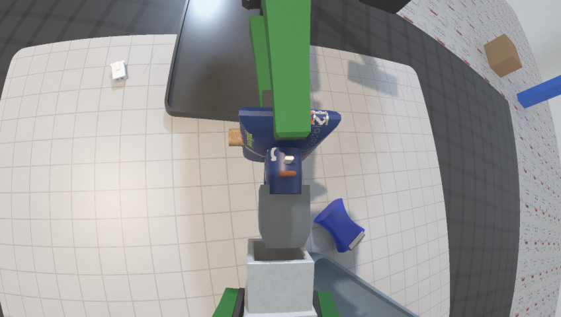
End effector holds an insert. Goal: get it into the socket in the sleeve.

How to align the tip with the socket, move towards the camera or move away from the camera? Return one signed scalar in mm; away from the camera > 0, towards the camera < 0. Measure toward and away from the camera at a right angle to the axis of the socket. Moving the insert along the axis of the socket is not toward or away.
1

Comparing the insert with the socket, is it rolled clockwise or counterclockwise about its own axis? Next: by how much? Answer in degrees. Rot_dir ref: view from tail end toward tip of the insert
0 deg

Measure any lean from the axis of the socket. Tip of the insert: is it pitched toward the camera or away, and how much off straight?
Toward, 10°

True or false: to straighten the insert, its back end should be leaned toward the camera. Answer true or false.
true

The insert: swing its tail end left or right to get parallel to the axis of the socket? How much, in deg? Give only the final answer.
1 deg right

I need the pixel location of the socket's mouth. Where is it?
(276,248)

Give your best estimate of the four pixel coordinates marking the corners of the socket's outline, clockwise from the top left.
(253,239), (293,239), (305,259), (254,260)

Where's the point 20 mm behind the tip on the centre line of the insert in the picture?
(281,189)

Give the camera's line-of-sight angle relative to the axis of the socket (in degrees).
72

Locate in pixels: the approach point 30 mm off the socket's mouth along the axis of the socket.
(277,166)

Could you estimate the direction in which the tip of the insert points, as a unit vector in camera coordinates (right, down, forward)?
[0.01, 0.98, -0.19]

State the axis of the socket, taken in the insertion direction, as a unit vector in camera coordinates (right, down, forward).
[-0.01, 1.00, -0.02]

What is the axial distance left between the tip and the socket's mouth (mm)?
2

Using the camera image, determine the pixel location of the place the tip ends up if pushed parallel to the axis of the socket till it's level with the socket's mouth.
(281,249)
